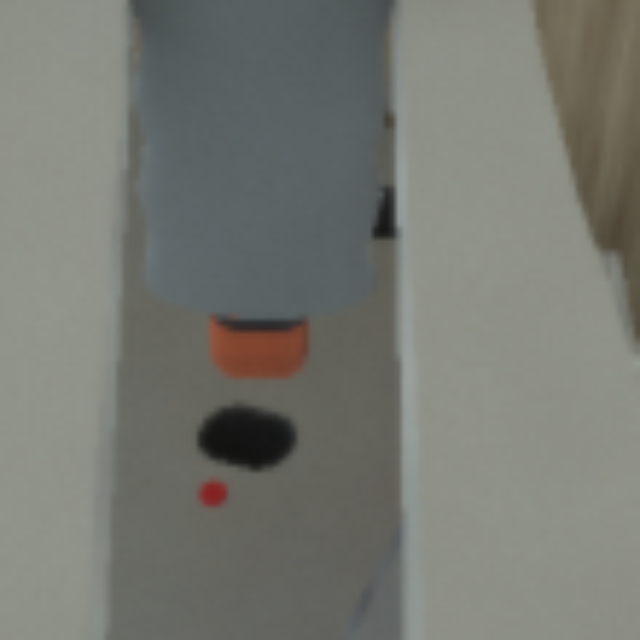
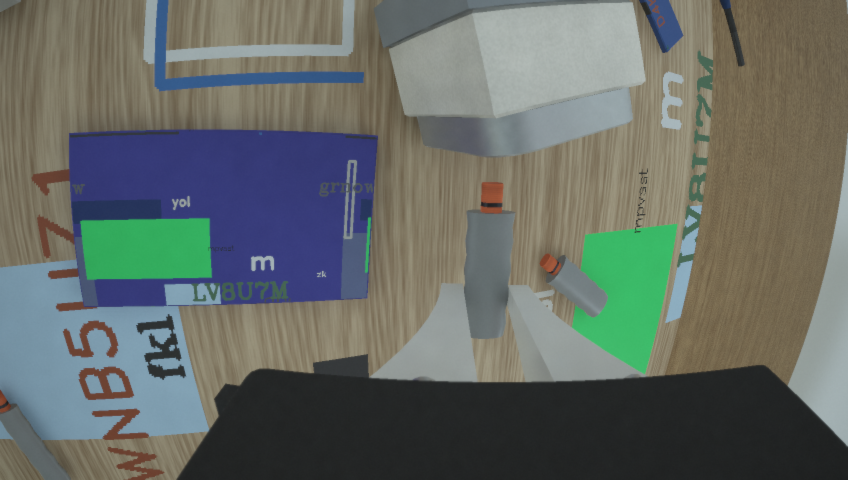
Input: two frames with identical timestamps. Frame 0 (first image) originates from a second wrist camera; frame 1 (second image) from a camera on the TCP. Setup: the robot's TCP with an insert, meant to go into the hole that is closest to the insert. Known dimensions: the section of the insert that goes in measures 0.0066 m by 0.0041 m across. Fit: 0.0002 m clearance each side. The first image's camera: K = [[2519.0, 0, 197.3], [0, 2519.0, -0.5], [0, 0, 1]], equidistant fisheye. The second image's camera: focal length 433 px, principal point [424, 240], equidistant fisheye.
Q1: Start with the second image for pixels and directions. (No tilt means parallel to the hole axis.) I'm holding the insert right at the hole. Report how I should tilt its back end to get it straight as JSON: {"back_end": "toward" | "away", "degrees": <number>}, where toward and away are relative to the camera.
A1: {"back_end": "away", "degrees": 7}

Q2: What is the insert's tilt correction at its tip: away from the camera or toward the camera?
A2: The tip needs 7° toward the camera.

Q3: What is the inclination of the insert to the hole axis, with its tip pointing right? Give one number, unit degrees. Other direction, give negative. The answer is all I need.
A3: +13

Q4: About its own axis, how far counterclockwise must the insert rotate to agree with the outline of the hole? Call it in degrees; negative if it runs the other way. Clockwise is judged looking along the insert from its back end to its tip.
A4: -23

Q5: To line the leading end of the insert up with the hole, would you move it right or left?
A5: Right

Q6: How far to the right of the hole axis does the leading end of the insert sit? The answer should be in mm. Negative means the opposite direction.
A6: -3

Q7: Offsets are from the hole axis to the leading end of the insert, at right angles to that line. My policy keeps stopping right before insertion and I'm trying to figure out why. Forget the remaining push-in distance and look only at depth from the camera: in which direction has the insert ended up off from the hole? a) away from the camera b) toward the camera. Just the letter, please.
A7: b

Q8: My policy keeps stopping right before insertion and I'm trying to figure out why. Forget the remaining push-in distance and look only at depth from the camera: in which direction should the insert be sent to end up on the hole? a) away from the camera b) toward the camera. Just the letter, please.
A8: a

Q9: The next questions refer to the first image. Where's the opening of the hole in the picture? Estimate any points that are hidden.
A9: [247, 437]

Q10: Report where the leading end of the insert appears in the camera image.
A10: [258, 354]

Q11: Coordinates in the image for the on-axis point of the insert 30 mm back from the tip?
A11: [261, 67]

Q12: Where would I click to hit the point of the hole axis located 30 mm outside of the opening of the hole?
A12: [137, 152]

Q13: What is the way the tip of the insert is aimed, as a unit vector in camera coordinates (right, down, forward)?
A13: [0.01, 0.67, 0.75]

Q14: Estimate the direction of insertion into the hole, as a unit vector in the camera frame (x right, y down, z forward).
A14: [0.25, 0.72, 0.64]

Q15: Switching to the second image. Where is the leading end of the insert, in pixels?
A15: [492, 182]

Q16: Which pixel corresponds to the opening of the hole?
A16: [496, 140]

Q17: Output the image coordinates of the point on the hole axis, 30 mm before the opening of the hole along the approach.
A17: [512, 231]

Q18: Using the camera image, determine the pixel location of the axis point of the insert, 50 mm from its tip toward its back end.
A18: [482, 332]

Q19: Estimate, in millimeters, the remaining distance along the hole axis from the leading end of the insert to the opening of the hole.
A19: 12 mm

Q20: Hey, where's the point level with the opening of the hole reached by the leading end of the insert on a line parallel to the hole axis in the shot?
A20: [485, 144]

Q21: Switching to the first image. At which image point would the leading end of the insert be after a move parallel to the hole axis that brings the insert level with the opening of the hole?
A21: [297, 460]

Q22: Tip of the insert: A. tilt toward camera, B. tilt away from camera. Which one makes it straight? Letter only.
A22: A

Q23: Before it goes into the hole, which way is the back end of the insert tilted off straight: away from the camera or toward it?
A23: The back end is tilted 10° toward the camera.
